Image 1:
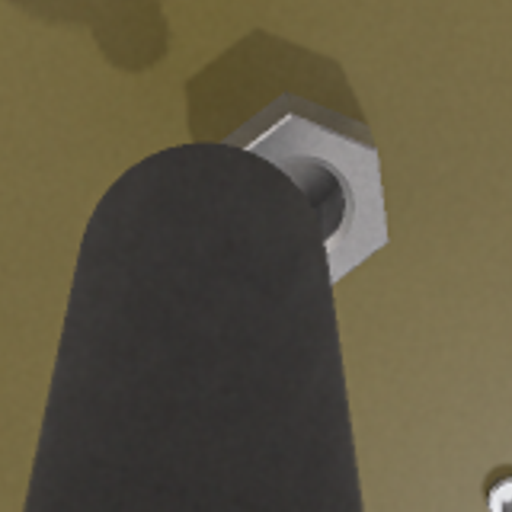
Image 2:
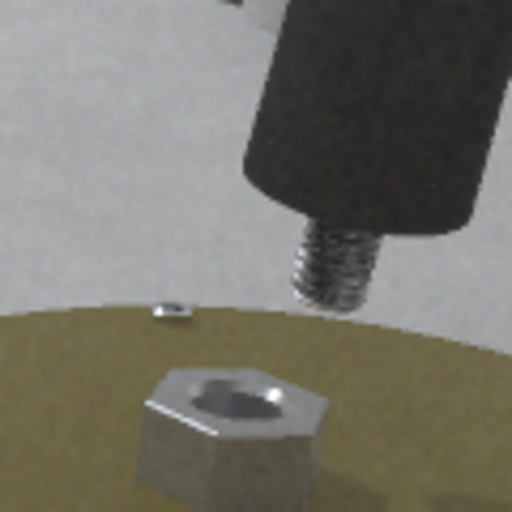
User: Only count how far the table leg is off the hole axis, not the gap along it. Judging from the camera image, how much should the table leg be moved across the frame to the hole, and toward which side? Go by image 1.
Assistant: 12.8 mm toward the right

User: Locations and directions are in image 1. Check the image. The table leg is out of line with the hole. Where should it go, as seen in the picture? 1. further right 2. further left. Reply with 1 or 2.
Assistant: 1

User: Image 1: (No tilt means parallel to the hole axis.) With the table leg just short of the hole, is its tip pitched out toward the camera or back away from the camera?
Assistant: Back away from the camera

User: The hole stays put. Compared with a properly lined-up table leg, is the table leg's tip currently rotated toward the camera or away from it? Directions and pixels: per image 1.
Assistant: The tip is rotated 8.1° away from the camera.
